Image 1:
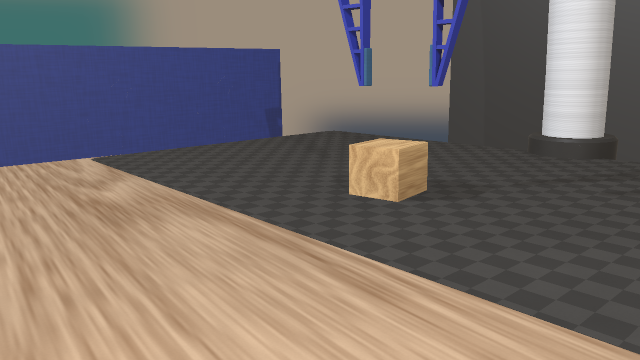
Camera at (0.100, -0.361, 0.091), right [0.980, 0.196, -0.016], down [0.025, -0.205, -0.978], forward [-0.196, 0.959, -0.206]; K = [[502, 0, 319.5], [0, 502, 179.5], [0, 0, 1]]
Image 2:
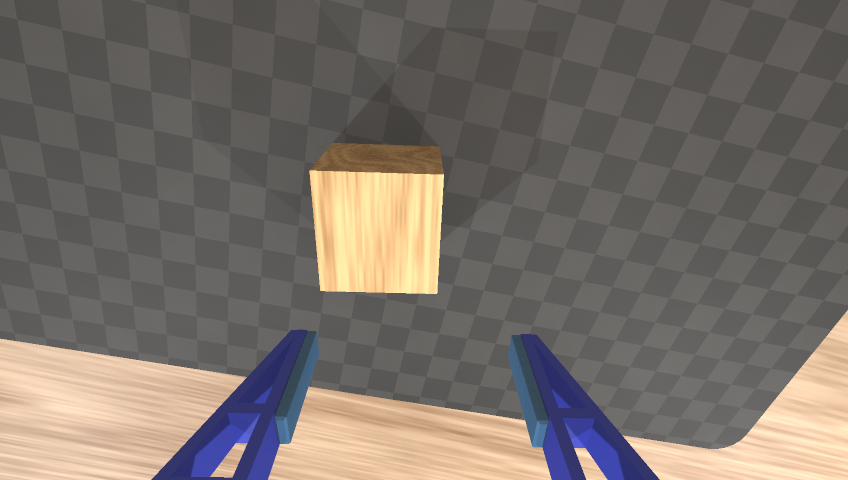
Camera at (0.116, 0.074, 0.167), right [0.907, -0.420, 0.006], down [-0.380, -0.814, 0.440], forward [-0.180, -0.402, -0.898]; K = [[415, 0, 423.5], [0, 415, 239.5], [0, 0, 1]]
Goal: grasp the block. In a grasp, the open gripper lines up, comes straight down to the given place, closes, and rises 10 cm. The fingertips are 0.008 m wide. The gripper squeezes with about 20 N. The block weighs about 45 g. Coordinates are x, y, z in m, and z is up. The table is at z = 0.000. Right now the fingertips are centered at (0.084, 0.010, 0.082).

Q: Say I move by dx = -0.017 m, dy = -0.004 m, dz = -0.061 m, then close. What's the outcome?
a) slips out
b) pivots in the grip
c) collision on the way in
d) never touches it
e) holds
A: e
